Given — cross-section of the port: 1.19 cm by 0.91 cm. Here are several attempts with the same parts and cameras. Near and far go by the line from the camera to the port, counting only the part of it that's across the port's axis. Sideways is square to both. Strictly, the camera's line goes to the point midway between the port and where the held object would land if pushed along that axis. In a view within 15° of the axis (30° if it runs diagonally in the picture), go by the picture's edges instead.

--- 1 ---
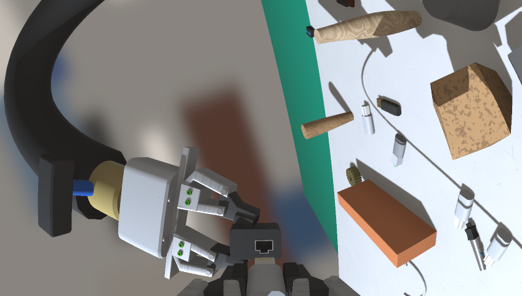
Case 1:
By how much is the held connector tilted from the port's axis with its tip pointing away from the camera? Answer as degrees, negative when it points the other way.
0.0

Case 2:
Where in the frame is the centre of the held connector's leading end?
(264, 262)

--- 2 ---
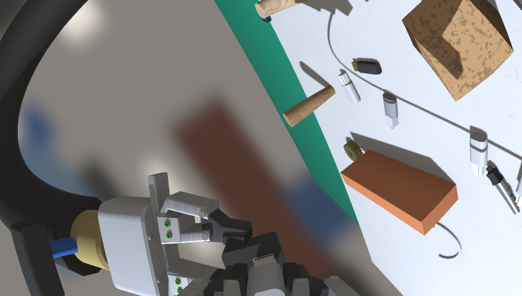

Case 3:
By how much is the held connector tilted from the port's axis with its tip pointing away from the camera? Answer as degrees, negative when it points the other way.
0.2

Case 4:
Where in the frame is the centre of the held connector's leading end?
(264, 262)

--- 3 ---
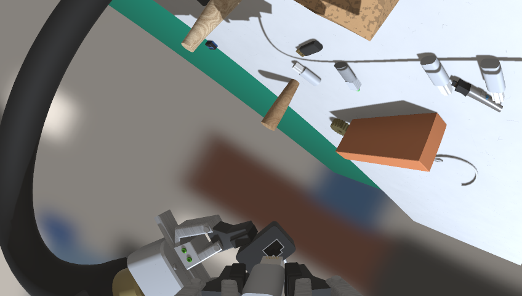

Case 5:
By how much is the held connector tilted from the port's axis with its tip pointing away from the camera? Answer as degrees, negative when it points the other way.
-6.6

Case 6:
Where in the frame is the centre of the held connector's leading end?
(272, 260)

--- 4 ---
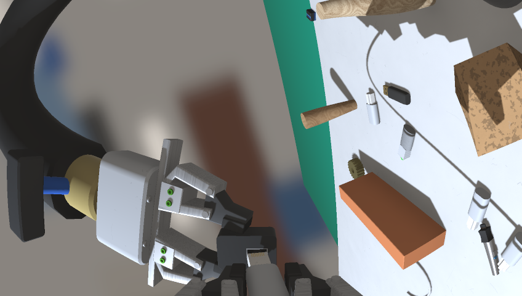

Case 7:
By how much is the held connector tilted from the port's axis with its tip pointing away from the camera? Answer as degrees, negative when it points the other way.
-9.7

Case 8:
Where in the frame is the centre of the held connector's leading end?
(257, 257)

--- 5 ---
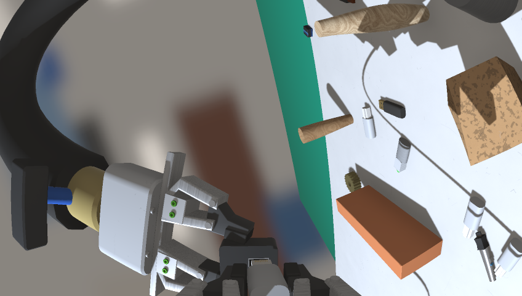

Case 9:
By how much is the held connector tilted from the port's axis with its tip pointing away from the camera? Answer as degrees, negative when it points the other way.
4.2

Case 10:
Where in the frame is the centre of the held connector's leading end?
(260, 264)

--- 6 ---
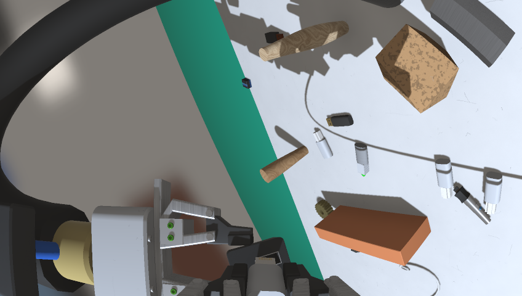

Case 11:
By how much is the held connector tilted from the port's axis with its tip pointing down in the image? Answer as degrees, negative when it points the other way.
-18.8

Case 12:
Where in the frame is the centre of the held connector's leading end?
(264, 262)

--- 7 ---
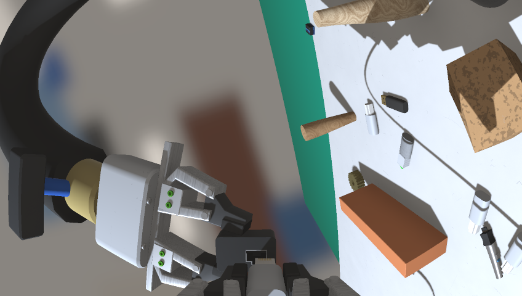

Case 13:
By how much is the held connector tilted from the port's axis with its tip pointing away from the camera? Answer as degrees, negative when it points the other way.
0.0

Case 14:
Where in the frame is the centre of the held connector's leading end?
(264, 263)

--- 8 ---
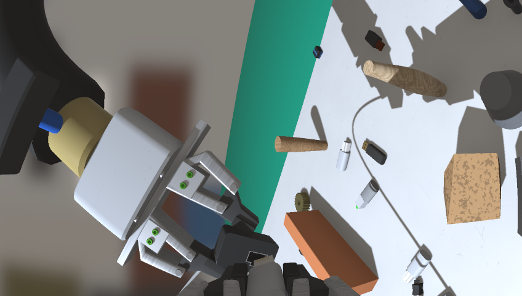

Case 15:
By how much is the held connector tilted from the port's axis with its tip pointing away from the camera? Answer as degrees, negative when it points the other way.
9.8

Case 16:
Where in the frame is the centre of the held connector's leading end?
(264, 262)
